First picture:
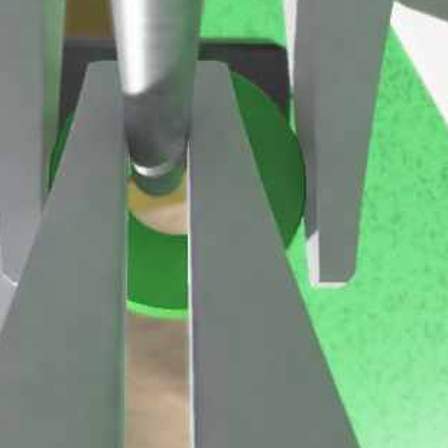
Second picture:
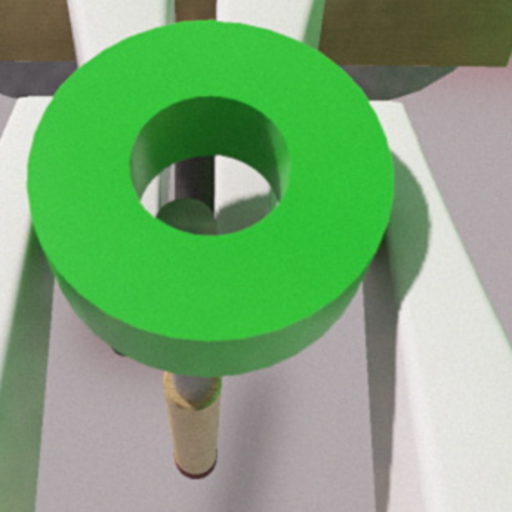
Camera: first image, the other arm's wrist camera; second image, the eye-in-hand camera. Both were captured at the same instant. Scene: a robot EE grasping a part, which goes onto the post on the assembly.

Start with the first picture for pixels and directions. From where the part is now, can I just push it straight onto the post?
Yes. It's lined up and straight, so guide it straight on.
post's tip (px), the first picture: (157, 171)
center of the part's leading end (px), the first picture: (177, 177)
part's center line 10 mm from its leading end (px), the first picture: (175, 195)
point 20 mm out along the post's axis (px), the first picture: (157, 206)
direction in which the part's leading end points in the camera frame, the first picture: [0.00, -0.33, -0.95]
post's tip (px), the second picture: (185, 225)
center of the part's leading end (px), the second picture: (209, 217)
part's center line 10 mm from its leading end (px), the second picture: (209, 172)
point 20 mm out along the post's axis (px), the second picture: (180, 128)
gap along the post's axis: 1 mm
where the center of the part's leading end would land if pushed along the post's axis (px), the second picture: (209, 222)
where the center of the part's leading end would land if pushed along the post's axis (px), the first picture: (177, 174)
